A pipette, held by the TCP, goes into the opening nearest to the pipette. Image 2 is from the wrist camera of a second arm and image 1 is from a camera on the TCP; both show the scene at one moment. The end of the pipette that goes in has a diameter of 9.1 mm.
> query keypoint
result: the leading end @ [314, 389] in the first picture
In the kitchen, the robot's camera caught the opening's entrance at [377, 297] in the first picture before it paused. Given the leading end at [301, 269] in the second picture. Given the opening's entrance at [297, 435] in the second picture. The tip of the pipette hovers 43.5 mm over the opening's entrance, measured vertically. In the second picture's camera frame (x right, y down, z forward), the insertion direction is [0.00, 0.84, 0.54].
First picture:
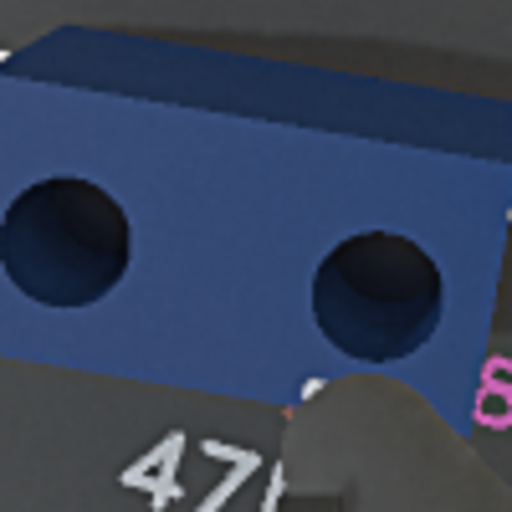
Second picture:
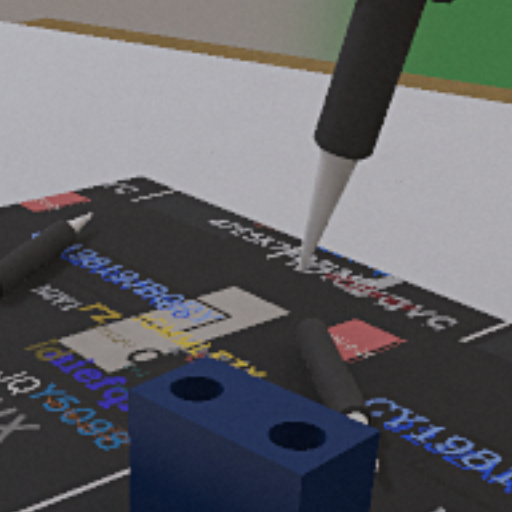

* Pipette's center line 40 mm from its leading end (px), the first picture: [381, 482]
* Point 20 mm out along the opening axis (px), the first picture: [366, 340]
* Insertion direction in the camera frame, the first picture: [0.00, -0.05, 1.00]
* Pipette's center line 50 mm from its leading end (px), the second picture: [373, 53]
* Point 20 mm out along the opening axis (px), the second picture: [303, 365]
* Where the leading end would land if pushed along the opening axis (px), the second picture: [288, 429]
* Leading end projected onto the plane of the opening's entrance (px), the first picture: [347, 287]
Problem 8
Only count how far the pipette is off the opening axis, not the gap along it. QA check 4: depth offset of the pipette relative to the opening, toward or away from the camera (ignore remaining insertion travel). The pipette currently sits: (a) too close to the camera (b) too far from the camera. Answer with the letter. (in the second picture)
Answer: b
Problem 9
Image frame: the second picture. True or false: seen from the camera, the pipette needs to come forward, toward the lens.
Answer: True
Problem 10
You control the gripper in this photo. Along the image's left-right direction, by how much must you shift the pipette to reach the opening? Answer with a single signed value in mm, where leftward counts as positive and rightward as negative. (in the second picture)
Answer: -2.5 mm
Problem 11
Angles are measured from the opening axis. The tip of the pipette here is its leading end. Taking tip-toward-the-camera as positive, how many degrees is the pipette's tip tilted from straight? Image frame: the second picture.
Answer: -2 degrees
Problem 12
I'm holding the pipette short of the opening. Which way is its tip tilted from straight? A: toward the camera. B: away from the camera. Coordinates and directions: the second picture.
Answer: B
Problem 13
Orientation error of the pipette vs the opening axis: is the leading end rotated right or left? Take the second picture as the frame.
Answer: Left
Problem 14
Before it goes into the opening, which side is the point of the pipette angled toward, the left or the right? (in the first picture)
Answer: It's angled toward the left.
